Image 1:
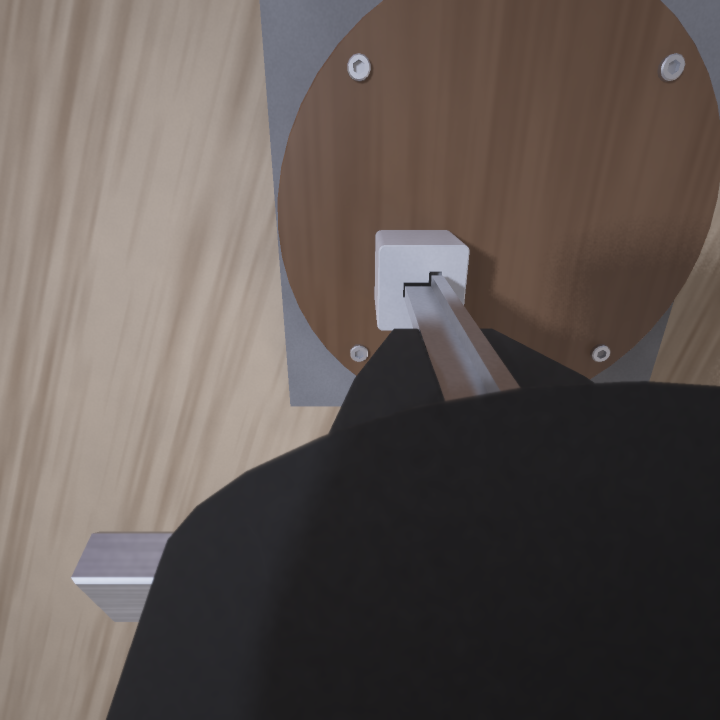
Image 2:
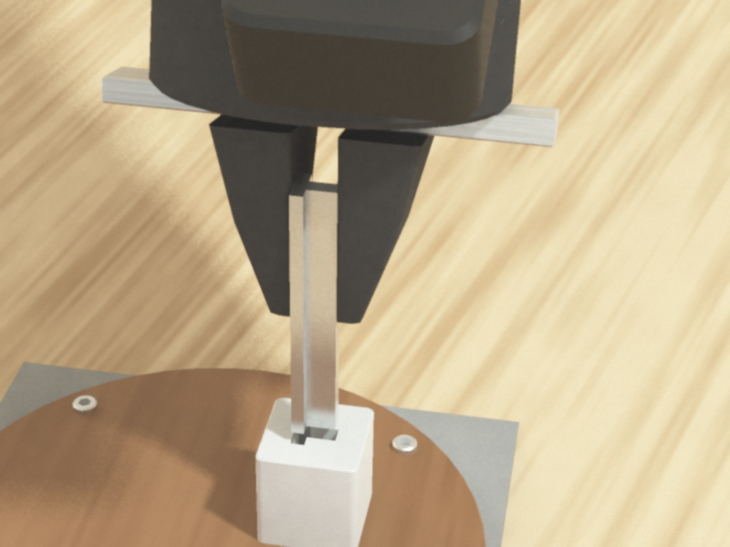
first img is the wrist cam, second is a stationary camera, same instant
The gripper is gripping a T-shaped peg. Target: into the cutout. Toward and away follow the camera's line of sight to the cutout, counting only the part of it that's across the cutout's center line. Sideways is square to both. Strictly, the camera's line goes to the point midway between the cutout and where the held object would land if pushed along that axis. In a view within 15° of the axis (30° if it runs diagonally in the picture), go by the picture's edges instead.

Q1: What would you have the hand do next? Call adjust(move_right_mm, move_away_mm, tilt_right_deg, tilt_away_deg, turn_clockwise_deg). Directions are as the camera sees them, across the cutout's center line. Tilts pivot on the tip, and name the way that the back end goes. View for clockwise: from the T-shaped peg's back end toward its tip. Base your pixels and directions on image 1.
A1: adjust(0.1, 0.0, 0, 0, 0)
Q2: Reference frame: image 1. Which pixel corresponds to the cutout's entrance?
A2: (421, 290)
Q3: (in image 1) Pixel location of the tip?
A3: (423, 293)
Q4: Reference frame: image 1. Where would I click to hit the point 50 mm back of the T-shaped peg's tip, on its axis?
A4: (464, 383)
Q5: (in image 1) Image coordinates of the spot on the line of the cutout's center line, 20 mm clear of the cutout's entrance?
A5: (433, 314)
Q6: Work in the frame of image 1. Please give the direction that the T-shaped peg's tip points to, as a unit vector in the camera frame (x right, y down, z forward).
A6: [0.00, -0.42, 0.91]
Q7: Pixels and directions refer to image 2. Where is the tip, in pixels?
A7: (316, 421)
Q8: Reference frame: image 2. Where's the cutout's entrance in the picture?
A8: (315, 432)
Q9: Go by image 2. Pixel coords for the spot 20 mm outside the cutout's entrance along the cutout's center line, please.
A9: (315, 362)
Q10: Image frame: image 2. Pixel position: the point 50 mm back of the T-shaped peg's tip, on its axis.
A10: (316, 236)
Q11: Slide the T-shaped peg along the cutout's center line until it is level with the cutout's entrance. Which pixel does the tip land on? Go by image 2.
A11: (316, 432)
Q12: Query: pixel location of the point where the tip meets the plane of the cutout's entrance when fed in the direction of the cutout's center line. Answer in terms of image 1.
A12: (421, 290)
